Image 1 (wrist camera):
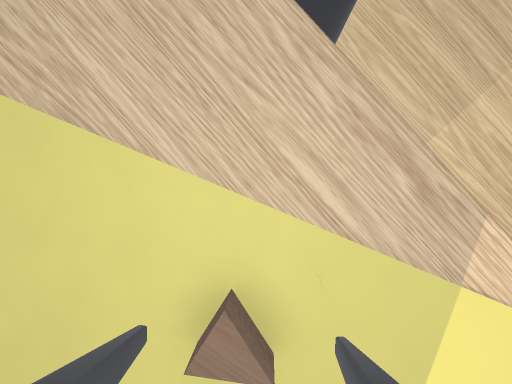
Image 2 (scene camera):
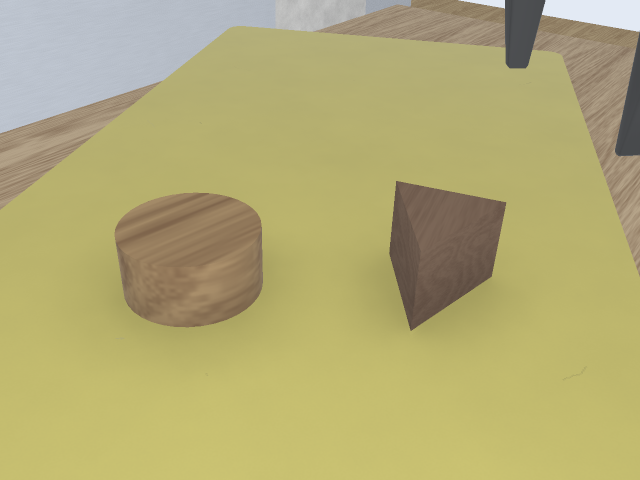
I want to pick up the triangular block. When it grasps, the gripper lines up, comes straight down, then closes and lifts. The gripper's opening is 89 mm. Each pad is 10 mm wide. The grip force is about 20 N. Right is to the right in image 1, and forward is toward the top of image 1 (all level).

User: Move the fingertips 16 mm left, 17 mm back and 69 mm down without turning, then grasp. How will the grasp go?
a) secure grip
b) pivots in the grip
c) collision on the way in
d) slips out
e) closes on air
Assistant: d

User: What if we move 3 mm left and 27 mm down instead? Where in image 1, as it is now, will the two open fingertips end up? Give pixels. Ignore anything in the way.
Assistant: (161, 309) and (319, 318)
